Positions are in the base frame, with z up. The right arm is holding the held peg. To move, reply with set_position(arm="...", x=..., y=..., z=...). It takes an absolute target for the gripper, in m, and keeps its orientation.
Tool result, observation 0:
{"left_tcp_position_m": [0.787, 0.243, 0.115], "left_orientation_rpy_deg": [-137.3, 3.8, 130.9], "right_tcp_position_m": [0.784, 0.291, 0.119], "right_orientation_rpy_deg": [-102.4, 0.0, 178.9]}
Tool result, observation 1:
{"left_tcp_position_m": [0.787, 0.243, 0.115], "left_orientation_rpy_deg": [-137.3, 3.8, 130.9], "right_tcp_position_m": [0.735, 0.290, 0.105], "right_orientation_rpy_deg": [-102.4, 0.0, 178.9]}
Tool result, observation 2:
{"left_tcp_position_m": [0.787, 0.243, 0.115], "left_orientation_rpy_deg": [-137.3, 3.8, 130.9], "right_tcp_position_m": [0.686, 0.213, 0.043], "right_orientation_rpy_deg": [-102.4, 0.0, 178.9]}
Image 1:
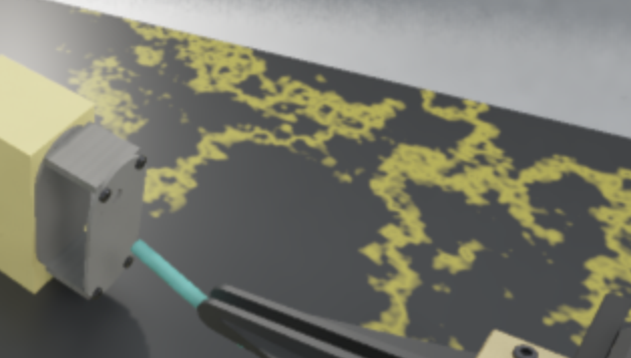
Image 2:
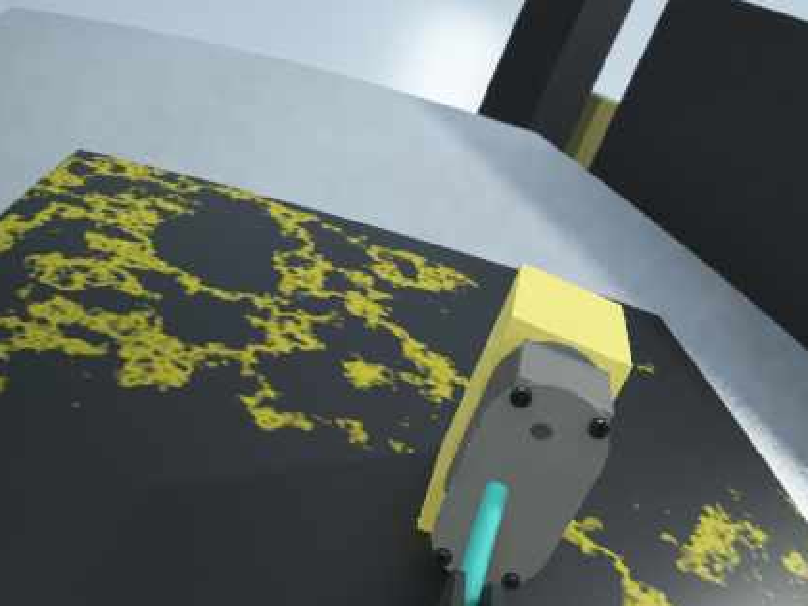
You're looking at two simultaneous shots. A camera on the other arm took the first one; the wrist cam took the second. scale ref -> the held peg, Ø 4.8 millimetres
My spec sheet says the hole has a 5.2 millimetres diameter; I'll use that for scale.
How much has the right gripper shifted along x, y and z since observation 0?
[-0.098, -0.078, -0.076]
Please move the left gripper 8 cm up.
set_position(arm="left", x=0.787, y=0.243, z=0.195)
